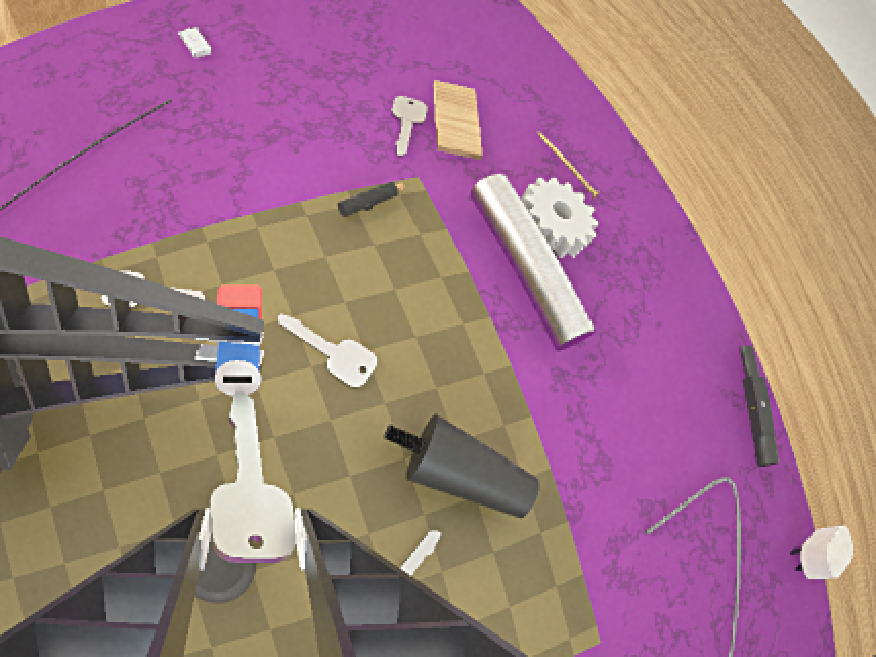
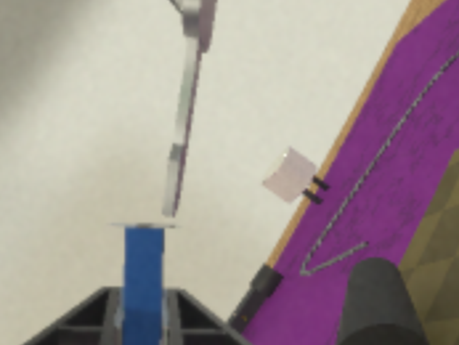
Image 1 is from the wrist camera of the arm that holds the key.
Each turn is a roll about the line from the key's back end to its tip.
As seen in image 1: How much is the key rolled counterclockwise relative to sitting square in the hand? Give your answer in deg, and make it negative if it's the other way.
-11.3
